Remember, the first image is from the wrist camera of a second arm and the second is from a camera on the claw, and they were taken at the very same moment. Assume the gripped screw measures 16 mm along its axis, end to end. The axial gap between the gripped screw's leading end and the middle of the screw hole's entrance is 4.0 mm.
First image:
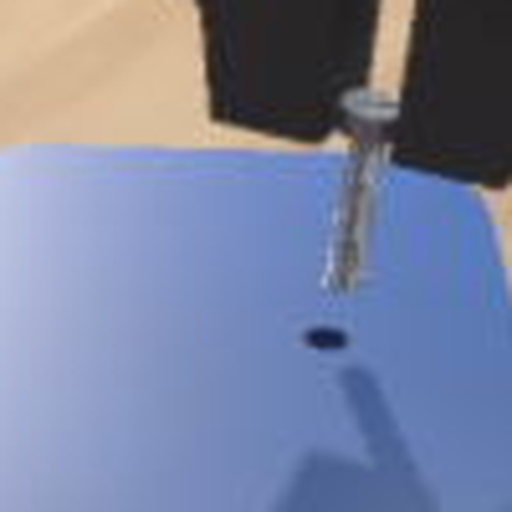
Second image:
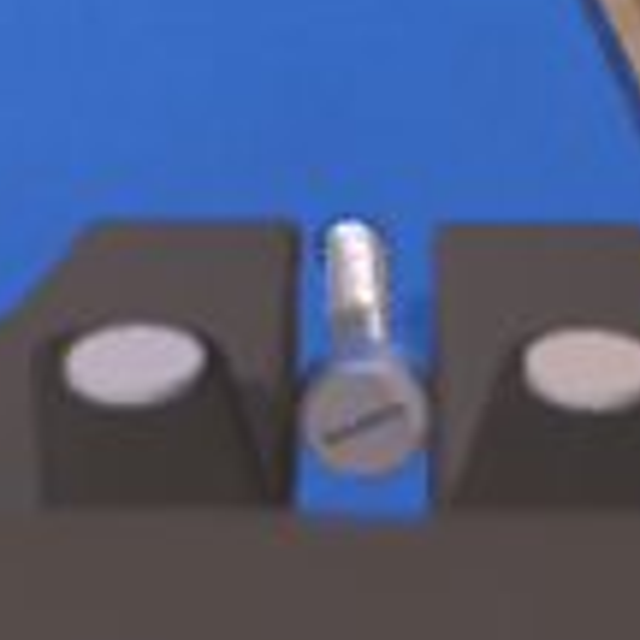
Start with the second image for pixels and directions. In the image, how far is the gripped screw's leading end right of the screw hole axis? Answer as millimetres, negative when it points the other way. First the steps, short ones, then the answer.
Leading end at (353, 248), screw hole at (352, 248)
Gap along the axis ≈ 4.0 mm
Pushed straight in, it lands at (354, 208)
Its miss has a component of 0.9 px right
Scale that way ≈ 19.34 px/mm
Offset = 0.9 / 19.34 = 0.0 mm
So: 0.0

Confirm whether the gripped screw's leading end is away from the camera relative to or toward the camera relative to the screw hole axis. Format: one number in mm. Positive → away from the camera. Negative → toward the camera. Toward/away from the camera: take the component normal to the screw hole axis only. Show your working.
The second image: leading end at (353, 248), screw hole at (352, 248)
The first image: leading end at (342, 284), screw hole at (326, 339)
Let g be the gap along the axis, d the offset away from the second image's camera, and s the offset to the right in the second image
s ≈ 0.0 mm
In the second image it looks 0.0 mm out along the axis: 0.51 g + 0.86 d = 0.0
In the first image it looks 4.6 mm out along the axis: 0.86 g - 0.48 d - 0.16 s = 4.6
Solving: g = 4.0 mm, d = -2.4 mm
So: -2.4

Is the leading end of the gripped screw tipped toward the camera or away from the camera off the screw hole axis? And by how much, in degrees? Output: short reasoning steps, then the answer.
If it were straight, the gripped screw would be seen about 31° from end-on
It's seen about 27° from end-on
Its back end leans 31 - 27 = 4° toward the camera, so its leading end points away from the camera
So: Away, 4 degrees
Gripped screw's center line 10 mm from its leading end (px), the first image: (362, 173)
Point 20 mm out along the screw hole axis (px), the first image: (351, 119)
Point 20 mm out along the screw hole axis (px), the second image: (346, 487)
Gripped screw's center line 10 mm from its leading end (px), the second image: (359, 349)
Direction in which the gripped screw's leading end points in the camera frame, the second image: [-0.05, -0.30, 0.95]
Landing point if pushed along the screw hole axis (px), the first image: (337, 326)
